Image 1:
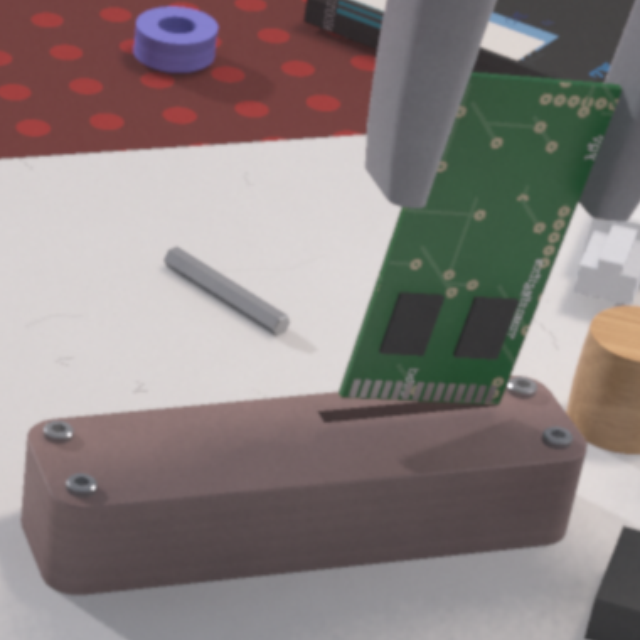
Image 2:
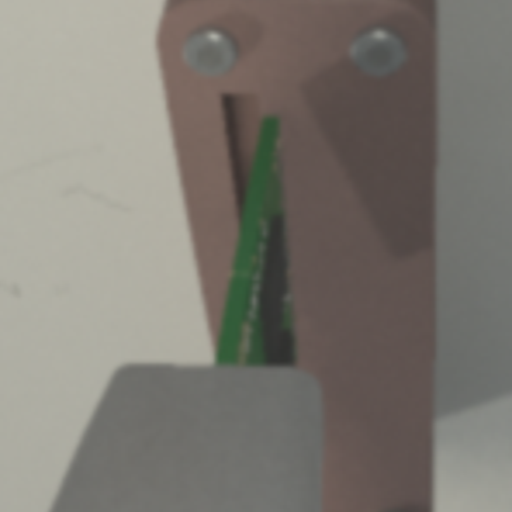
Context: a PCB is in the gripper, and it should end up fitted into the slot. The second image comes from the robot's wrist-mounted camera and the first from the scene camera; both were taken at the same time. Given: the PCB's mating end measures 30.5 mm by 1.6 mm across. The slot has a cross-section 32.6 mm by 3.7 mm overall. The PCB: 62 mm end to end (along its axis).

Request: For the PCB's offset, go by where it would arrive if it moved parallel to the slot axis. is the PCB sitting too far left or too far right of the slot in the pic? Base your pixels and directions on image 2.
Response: too far right
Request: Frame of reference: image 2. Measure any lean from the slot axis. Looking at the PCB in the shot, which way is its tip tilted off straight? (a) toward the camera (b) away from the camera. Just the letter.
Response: b
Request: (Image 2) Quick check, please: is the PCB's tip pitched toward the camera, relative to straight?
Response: No
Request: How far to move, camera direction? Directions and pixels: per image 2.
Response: 1 mm away from the camera.
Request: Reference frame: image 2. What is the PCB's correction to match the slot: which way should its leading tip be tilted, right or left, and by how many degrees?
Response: Left, 2 degrees
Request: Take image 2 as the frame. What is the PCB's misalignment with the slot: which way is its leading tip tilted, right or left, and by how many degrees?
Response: Right, 2 degrees
